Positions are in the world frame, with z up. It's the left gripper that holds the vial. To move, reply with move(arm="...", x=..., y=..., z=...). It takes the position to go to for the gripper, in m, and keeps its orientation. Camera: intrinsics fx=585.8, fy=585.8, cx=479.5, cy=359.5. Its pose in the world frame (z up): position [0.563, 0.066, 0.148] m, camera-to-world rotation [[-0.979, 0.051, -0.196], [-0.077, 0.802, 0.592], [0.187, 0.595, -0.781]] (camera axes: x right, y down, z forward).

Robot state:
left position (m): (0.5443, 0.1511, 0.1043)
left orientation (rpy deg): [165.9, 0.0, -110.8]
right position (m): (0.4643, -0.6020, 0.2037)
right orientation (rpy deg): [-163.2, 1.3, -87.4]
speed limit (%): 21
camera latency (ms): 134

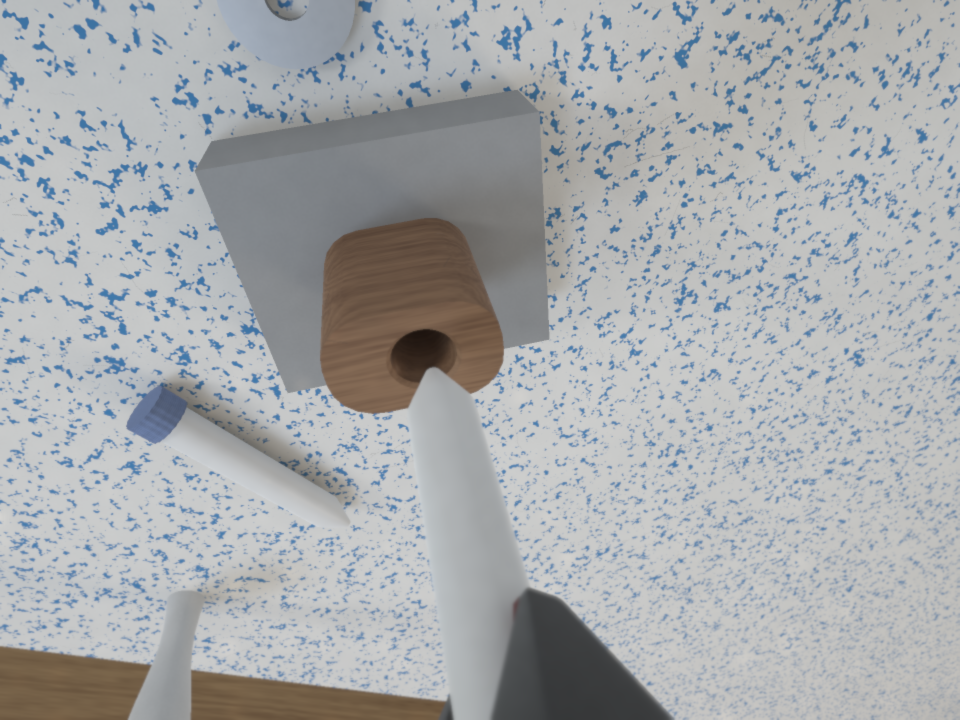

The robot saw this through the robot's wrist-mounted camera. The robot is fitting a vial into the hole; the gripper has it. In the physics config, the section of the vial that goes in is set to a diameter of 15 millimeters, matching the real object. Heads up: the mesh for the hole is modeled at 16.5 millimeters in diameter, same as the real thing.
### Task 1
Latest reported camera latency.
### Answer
134 ms

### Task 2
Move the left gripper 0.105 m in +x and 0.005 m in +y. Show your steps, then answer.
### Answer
Now at (0.5443, 0.1511, 0.1043)
Move by (0.1050, 0.0050, 0.0000)
x: 0.5443 + 0.1050 = 0.6493
y: 0.1511 + 0.0050 = 0.1561
z: 0.1043 + 0.0000 = 0.1043
Answer: move(arm="left", x=0.6493, y=0.1561, z=0.1043)
